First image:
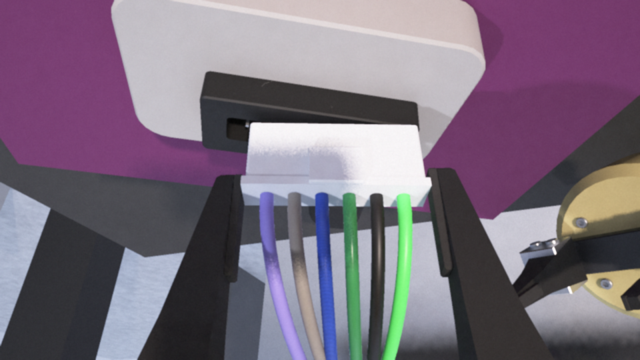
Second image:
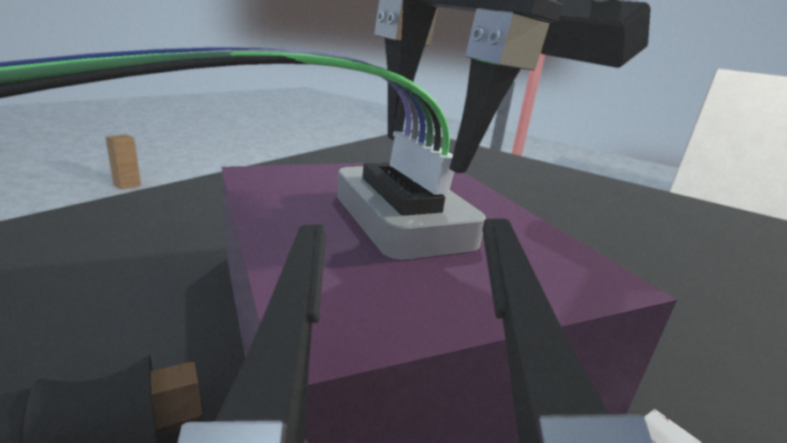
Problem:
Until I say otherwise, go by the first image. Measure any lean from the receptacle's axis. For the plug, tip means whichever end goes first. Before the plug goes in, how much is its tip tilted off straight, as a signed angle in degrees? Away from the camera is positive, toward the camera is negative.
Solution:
+4°
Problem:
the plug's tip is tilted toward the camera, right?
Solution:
no
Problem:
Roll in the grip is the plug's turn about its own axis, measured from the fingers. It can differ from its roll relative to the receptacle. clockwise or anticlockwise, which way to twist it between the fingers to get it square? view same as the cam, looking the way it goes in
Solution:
anticlockwise
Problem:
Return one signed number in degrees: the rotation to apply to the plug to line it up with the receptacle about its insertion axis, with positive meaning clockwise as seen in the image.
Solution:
8
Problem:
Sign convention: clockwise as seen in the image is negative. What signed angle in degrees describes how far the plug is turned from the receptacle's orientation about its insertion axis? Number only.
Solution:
8
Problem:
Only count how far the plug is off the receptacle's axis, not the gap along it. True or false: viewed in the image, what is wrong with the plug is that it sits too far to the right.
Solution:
True
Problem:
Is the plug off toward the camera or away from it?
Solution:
toward
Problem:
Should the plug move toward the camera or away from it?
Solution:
away
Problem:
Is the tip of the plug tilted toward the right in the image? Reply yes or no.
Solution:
no
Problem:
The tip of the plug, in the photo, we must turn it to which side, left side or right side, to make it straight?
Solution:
right
